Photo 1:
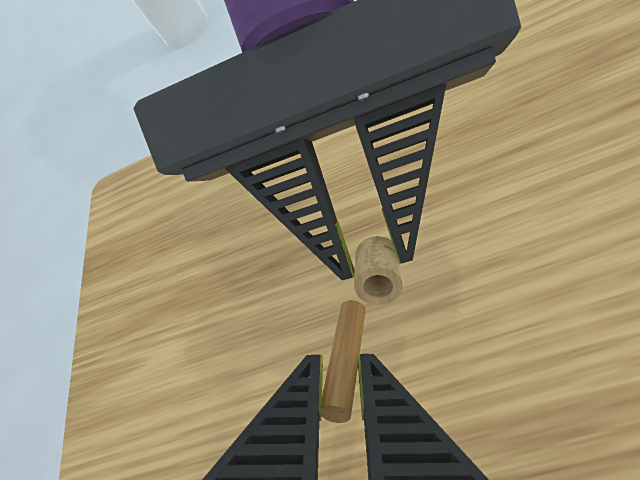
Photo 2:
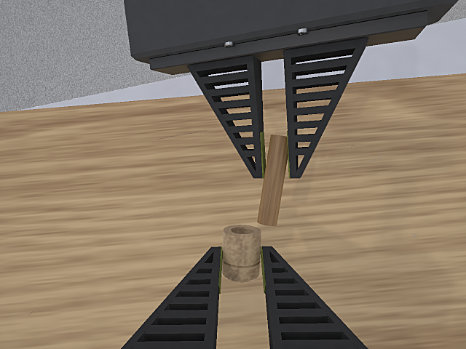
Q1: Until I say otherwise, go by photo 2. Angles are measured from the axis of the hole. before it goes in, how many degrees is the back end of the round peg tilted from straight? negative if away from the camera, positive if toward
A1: -3°
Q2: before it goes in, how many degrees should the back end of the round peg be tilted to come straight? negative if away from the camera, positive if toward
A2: +3°
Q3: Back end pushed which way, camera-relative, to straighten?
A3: Toward the camera.
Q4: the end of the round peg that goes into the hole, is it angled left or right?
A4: left
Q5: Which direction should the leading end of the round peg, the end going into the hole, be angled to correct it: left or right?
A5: right
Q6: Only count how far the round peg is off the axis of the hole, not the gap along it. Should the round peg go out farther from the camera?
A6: No
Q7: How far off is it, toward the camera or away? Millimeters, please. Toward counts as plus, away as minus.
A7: -7.4 mm
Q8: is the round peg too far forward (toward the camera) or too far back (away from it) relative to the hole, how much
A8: too far back, 7.4 mm
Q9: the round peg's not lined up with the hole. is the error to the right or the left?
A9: to the right
